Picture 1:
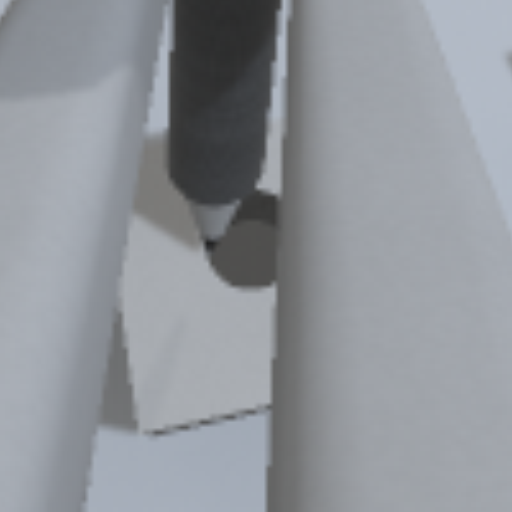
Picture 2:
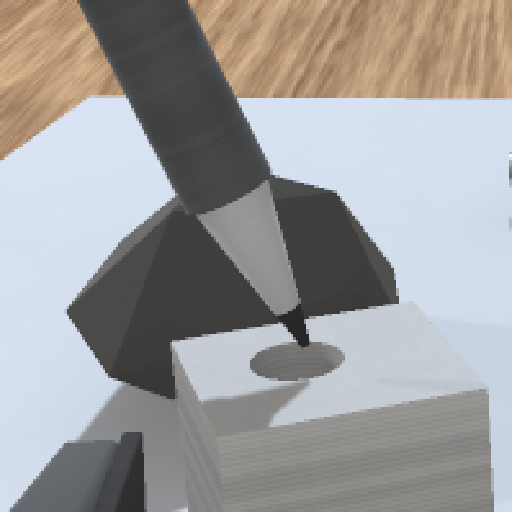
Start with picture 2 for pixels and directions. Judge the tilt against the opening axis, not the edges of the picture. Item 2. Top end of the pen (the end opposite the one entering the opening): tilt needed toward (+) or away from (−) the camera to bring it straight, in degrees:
2°
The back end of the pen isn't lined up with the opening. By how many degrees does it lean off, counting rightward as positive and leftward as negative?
-21°
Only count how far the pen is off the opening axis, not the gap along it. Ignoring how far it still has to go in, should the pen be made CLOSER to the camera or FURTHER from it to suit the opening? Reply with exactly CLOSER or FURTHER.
FURTHER
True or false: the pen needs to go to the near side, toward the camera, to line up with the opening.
False
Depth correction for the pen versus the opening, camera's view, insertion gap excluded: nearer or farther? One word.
farther
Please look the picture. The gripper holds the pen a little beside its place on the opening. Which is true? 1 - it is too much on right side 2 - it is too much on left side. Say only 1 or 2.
1
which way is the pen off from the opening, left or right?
right
